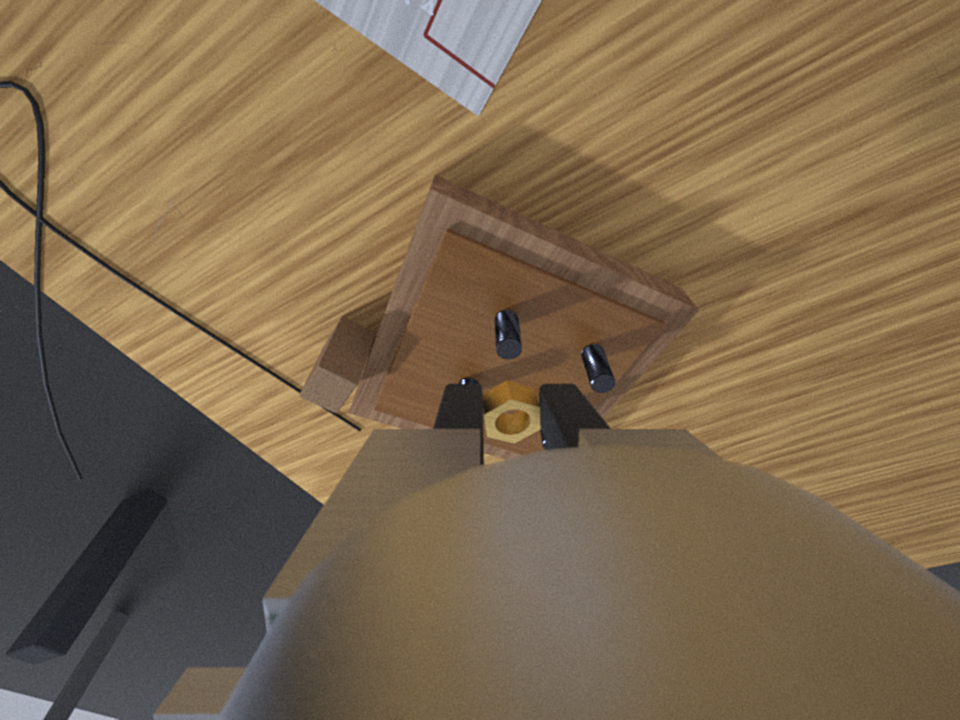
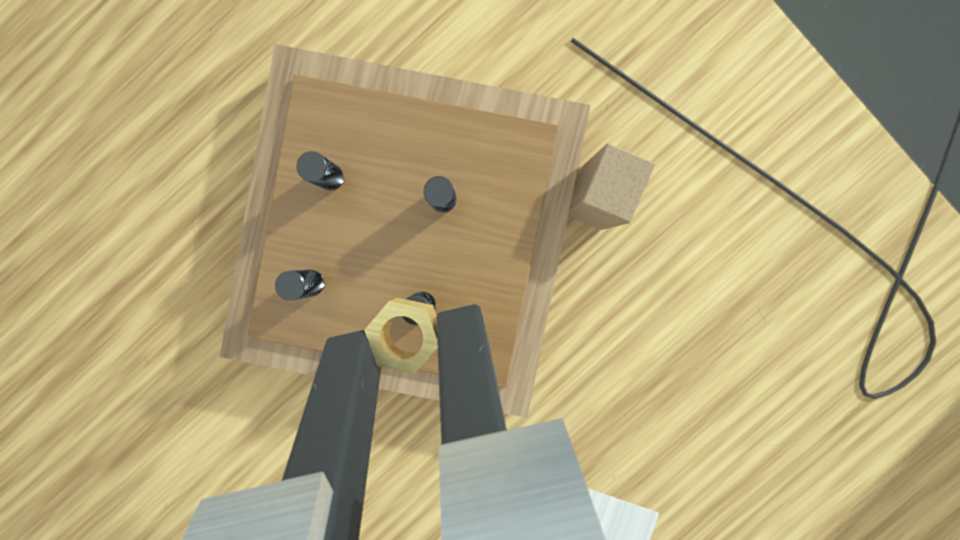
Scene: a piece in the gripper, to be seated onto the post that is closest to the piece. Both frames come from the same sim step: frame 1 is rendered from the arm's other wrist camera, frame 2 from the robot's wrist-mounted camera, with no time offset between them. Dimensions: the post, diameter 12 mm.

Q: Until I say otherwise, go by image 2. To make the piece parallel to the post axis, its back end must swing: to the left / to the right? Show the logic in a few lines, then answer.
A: Leading end at (409, 331)
10 mm back along its center line: (401, 337)
If it were straight, that would be at (404, 337)
The difference has a component of 3.3 px to the left
At about 3.47 px/mm, that's 3.3 / 3.47 = 1.0 mm
Its back end leans asin(1.0 / 10) = 6° that way, so its leading end points to the right
Answer: right
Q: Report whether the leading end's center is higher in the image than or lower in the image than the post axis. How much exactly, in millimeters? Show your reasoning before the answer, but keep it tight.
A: Leading end at (409, 331), post at (415, 310)
Gap along the axis ≈ 37.1 mm
Pushed straight on, it lands at (423, 317)
Its miss has a component of 7.1 px toward the bottom of the picture
Scale that way ≈ 2.6 px/mm
Offset = 7.1 / 2.6 = 2.7 mm
Answer: lower, 2.7 mm
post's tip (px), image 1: (509, 349)
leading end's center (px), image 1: (508, 402)
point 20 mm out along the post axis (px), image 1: (511, 379)
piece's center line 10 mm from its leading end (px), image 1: (512, 422)
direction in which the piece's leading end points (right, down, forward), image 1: [-0.10, -0.61, 0.79]
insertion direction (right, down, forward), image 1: [0.00, -0.61, 0.79]
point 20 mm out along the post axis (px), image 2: (407, 316)
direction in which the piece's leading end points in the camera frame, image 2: [0.11, -0.05, 0.99]
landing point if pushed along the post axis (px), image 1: (504, 343)
